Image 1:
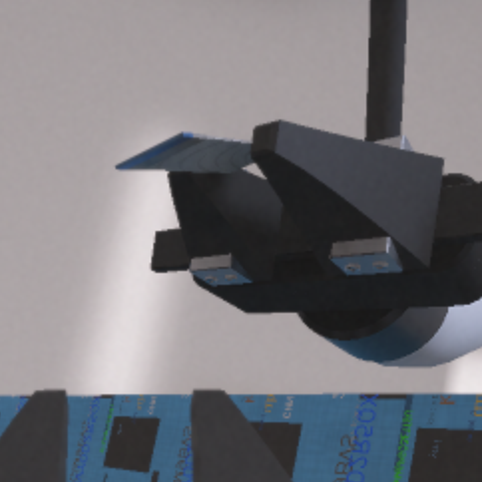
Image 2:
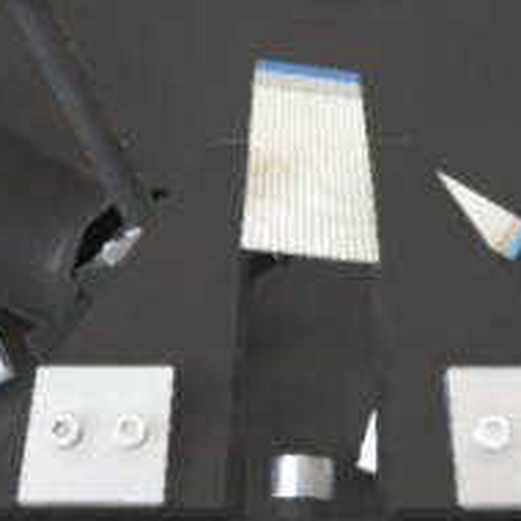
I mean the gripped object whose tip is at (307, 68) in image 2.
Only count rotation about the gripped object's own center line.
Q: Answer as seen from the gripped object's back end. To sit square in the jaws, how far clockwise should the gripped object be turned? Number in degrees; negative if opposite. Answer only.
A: -9.5

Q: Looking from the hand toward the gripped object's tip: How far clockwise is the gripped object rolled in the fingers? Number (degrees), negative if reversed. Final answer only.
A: 9.5

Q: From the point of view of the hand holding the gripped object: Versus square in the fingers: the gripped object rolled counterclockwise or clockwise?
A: clockwise
